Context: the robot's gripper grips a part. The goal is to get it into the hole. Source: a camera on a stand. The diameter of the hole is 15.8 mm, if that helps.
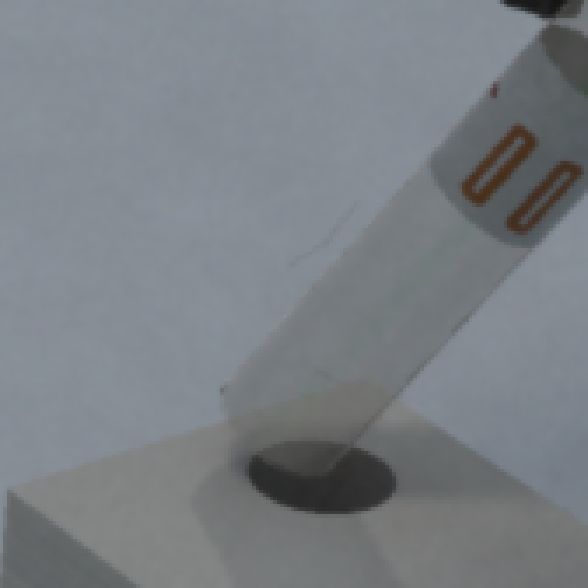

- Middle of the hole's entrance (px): [321, 476]
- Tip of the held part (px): [270, 433]
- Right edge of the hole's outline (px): [396, 484]
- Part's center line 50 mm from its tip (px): [570, 105]
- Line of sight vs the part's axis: 65°
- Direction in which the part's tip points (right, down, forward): [-0.50, 0.68, 0.53]
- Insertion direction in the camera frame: [0.01, 0.87, 0.49]
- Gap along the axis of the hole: 0.36 cm
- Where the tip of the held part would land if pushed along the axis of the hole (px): [267, 462]
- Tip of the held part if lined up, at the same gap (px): [324, 447]
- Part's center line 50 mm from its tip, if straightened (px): [314, 15]
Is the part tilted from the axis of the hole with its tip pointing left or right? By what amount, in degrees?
Left, 32°
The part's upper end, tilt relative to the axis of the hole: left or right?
Right
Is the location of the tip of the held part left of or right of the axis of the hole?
Left
